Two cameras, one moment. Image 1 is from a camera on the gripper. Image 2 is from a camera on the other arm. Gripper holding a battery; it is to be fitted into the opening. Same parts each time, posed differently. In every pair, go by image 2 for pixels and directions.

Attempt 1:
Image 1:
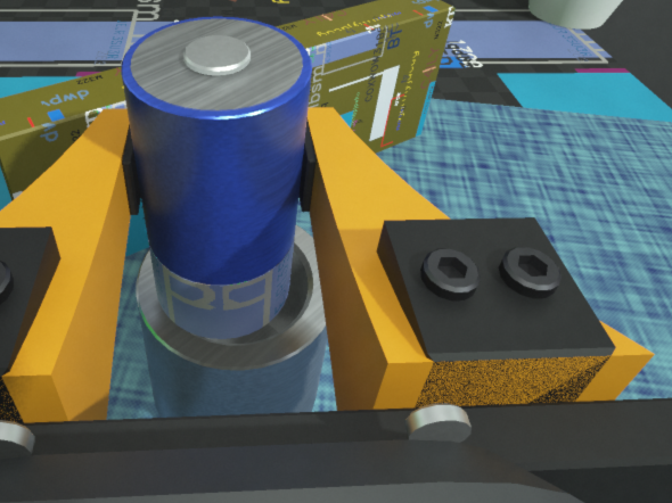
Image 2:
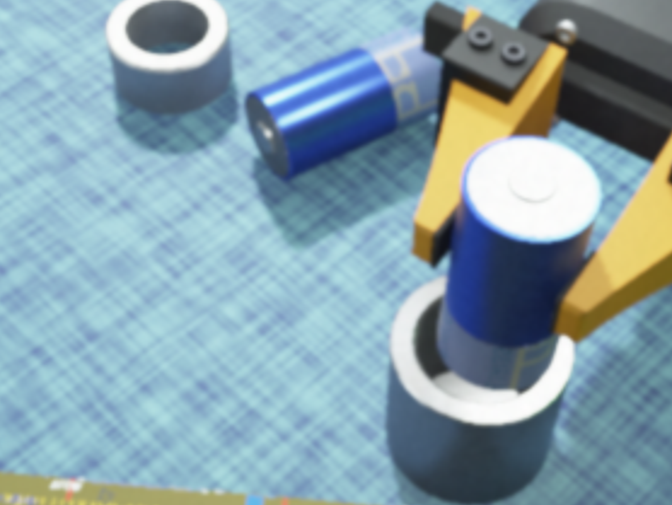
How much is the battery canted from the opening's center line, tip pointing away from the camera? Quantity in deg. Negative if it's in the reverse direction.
-1.7
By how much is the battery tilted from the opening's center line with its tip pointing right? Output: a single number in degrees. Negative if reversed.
-1.4
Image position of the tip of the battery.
[496, 341]

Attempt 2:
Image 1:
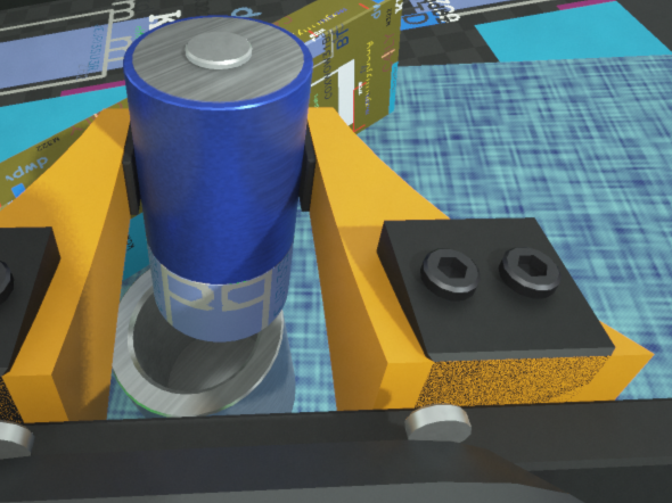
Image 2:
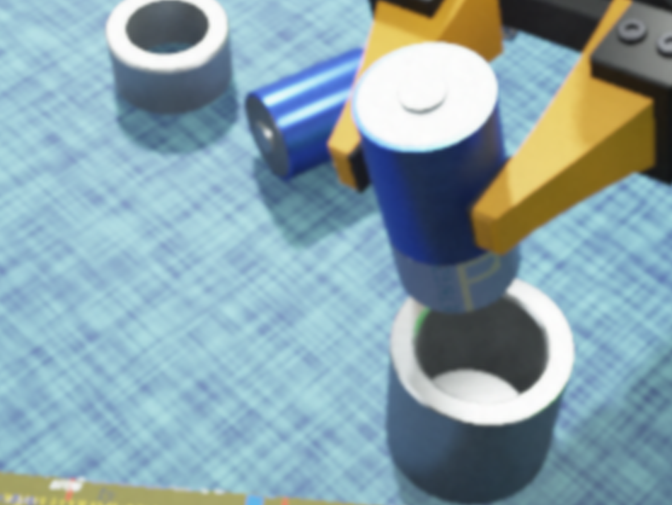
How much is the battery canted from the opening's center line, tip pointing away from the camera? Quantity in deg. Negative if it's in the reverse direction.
2.2
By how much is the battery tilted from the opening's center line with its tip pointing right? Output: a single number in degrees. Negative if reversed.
11.6
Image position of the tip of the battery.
[459, 262]

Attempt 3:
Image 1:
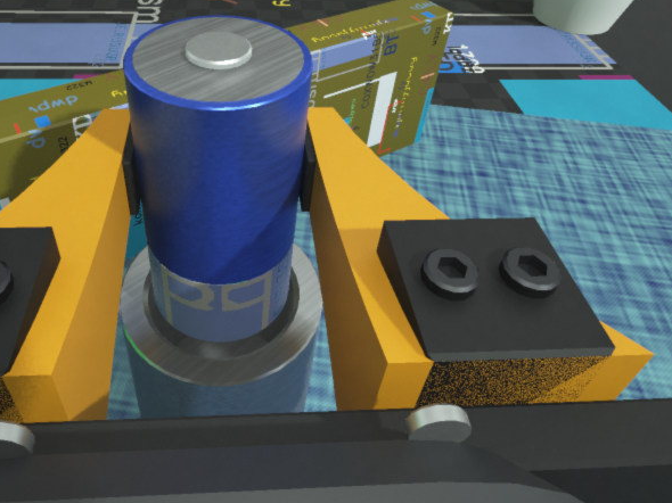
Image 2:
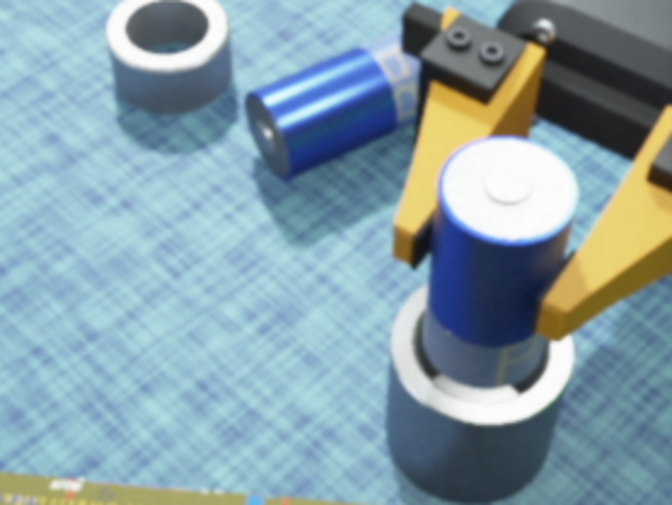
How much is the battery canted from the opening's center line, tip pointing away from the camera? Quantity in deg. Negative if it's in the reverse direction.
0.0
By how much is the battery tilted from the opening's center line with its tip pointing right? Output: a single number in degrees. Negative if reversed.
0.0
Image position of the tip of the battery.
[482, 339]

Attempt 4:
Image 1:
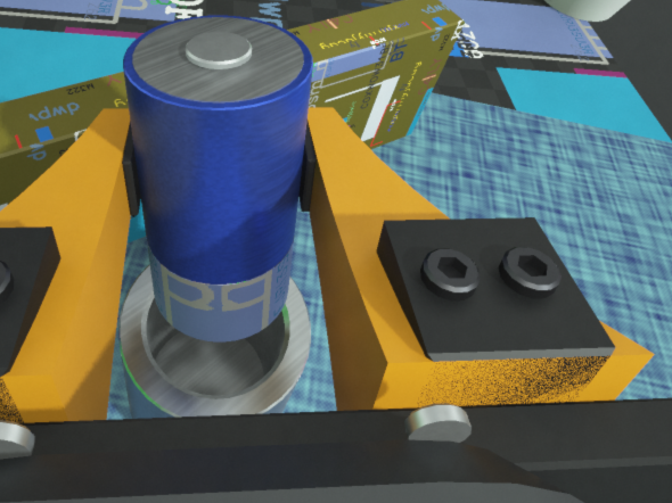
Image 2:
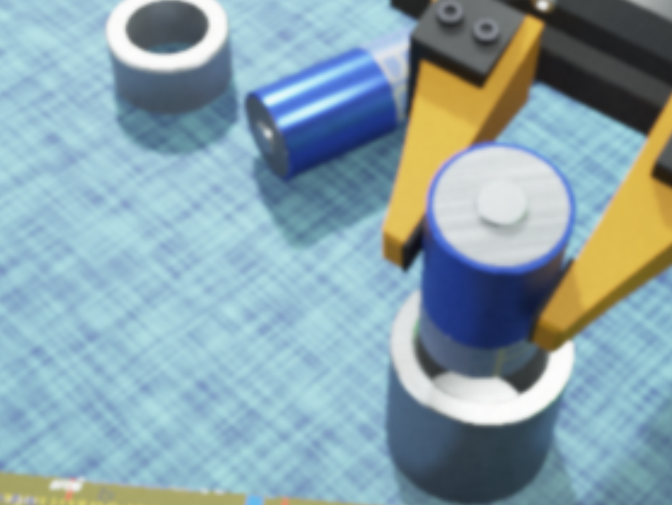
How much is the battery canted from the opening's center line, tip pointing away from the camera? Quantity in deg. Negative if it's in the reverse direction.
10.9
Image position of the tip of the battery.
[480, 321]

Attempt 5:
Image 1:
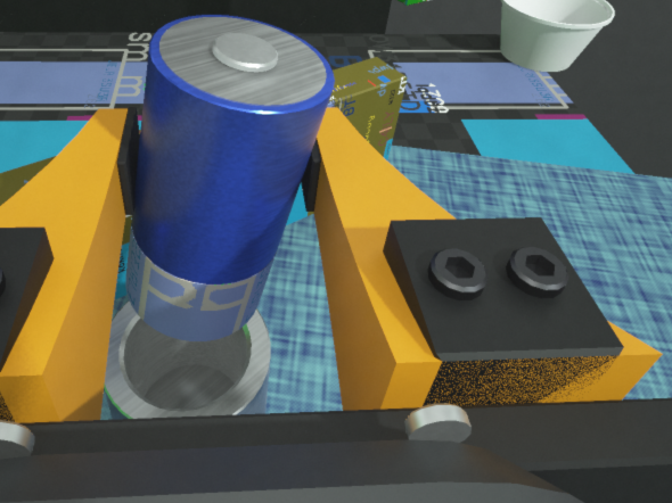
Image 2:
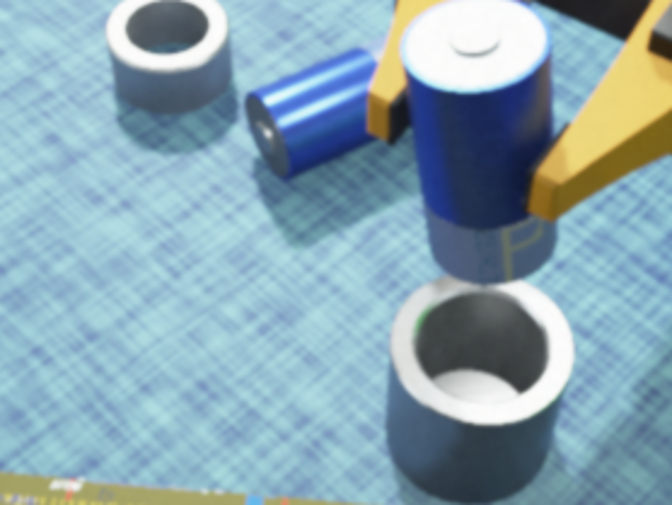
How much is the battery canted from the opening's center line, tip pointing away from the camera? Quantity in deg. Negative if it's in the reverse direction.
-3.2
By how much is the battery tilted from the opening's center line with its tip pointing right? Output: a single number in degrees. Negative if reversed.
9.6
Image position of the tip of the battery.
[493, 238]

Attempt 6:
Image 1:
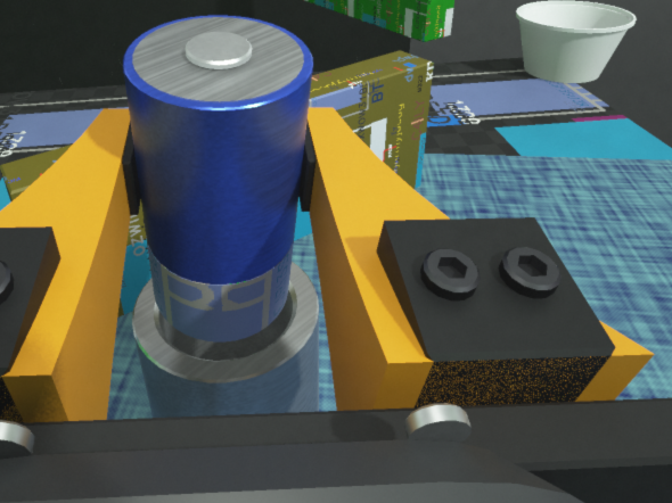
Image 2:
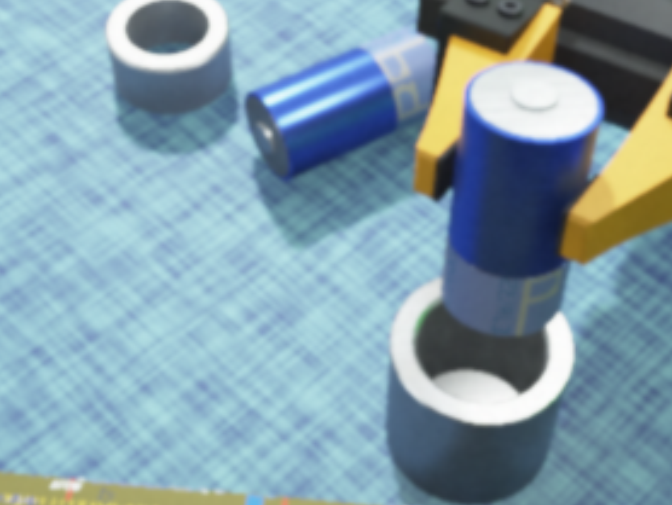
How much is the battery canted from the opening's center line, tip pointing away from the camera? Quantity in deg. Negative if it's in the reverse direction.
-10.8
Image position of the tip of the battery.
[501, 293]
